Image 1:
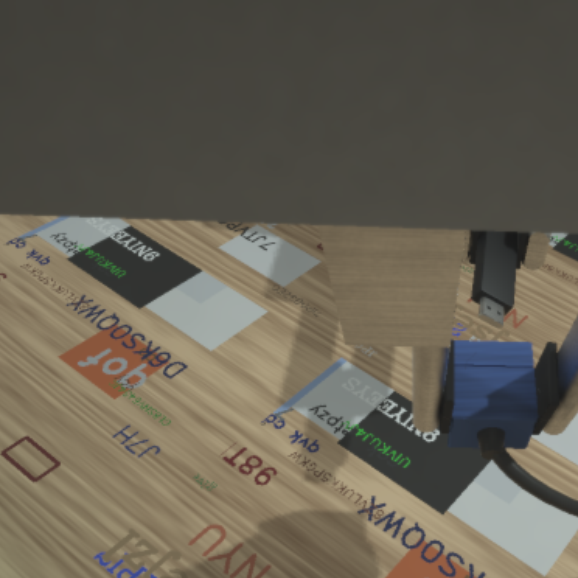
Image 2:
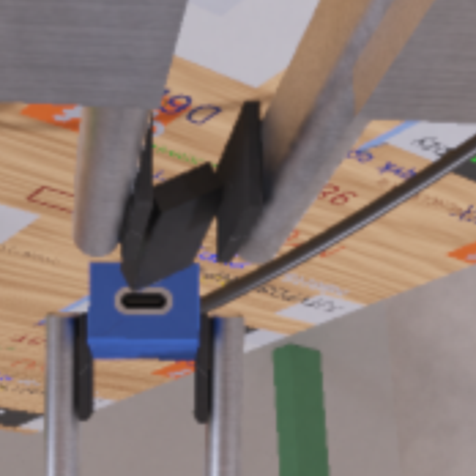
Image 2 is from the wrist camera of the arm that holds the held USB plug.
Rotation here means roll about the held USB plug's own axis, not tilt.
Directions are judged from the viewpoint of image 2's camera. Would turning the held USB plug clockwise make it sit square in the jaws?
Yes
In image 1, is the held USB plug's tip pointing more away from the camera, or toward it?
Toward
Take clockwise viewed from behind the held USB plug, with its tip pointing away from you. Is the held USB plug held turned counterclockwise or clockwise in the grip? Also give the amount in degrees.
28° counterclockwise
